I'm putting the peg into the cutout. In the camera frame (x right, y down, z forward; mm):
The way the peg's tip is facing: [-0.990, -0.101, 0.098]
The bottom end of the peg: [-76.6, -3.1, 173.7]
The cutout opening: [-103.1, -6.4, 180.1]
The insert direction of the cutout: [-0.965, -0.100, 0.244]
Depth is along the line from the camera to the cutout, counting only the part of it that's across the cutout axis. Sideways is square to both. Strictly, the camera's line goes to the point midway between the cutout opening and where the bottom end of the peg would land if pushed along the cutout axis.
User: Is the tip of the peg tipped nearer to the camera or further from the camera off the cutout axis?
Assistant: nearer
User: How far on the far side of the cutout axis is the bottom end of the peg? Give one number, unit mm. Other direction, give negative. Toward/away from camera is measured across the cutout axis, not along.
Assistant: 0.3
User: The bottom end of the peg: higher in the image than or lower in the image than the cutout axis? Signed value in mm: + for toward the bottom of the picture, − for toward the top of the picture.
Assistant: 0.5
